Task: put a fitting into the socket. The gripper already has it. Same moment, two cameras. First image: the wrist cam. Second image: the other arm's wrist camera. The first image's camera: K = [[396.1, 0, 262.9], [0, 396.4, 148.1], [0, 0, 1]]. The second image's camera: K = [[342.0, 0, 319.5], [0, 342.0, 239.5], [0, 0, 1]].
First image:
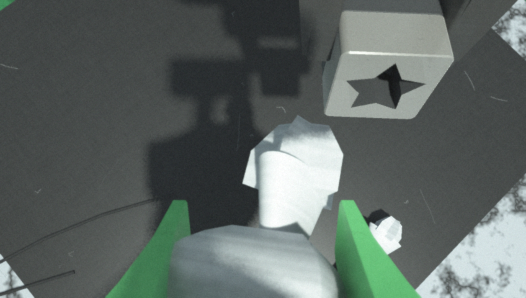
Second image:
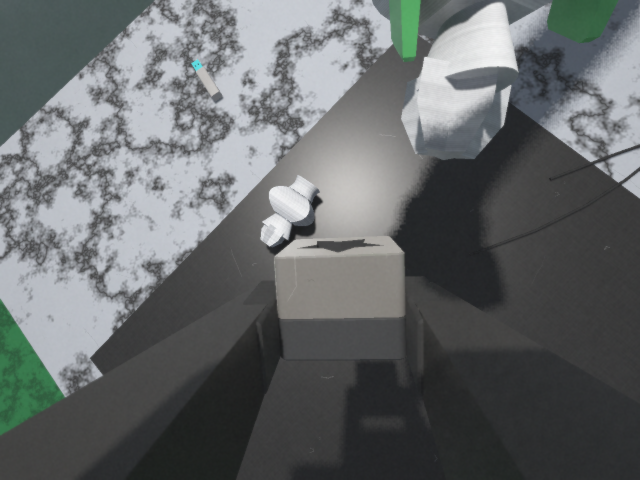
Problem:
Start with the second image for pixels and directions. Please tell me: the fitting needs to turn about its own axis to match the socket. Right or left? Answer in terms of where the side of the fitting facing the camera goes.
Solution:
Left
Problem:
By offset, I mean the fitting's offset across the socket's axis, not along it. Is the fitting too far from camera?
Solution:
No
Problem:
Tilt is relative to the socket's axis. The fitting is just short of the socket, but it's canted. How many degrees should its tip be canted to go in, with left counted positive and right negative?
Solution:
-11°
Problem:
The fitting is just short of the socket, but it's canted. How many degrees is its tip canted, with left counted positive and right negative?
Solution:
+11°
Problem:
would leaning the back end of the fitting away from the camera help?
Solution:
no
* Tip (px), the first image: (305, 129)
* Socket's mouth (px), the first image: (382, 90)
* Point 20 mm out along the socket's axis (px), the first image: (390, 150)
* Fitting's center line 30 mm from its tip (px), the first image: (280, 251)
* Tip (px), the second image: (444, 154)
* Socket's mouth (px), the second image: (339, 244)
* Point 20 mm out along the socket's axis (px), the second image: (336, 169)
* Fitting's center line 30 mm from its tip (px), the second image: (469, 13)
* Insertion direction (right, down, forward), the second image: [0.05, 0.99, 0.13]
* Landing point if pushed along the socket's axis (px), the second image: (444, 248)
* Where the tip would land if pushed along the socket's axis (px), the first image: (303, 62)
